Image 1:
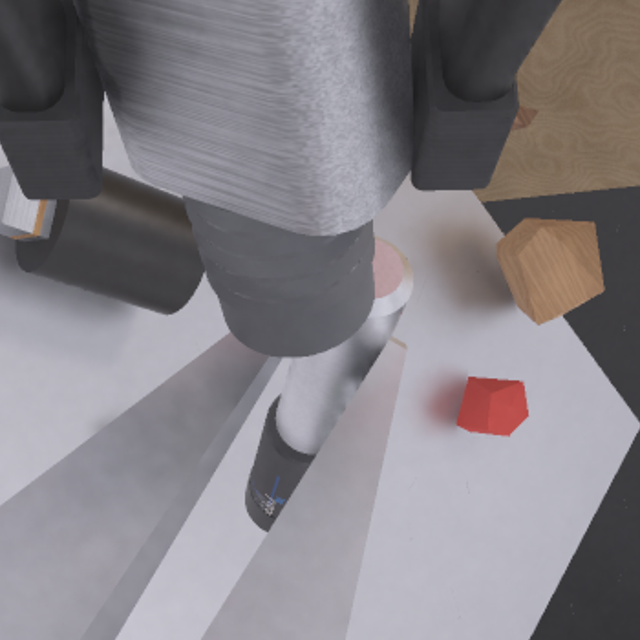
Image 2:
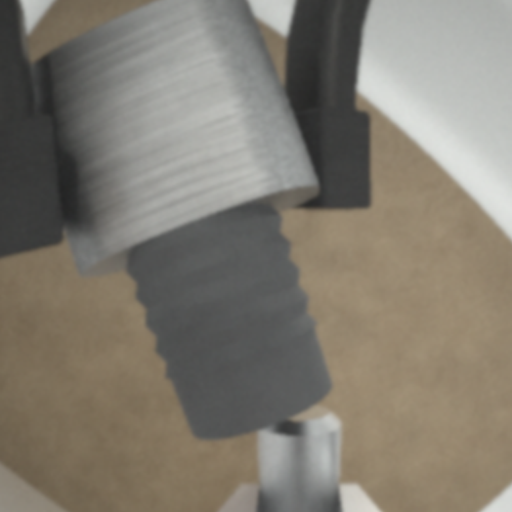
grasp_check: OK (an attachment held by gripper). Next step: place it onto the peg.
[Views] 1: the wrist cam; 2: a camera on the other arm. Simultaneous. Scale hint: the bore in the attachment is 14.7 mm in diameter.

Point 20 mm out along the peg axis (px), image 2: [299, 293]
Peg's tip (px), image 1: [368, 267]
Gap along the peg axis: 4.2 mm
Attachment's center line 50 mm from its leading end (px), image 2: [150, 88]
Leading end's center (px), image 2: [262, 408]
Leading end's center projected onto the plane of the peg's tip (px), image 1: [294, 312]
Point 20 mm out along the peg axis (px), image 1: [400, 183]
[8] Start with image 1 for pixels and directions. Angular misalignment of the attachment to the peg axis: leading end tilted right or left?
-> Right
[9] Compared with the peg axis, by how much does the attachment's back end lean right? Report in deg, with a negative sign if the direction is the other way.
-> -17
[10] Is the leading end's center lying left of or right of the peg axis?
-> Left
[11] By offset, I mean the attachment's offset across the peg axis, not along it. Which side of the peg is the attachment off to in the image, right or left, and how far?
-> Left, 8.3 mm
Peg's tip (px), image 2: [299, 411]
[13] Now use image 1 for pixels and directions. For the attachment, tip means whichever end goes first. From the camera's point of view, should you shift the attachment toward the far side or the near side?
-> The far side
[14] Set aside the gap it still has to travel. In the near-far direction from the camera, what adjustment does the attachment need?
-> Move it farther from the camera.
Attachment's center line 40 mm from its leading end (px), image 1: [248, 53]
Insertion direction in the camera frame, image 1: [-0.12, 0.39, 0.91]
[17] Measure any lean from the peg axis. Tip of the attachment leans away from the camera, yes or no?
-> No
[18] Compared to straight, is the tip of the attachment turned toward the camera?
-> Yes
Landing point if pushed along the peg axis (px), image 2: [262, 436]
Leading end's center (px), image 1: [298, 297]
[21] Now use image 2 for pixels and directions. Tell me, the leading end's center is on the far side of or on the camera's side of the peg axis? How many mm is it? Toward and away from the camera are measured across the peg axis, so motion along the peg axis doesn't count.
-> Camera's side, 12.6 mm
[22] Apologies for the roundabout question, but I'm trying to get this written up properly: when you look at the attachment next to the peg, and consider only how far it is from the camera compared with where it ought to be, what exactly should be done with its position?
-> Move it farther from the camera
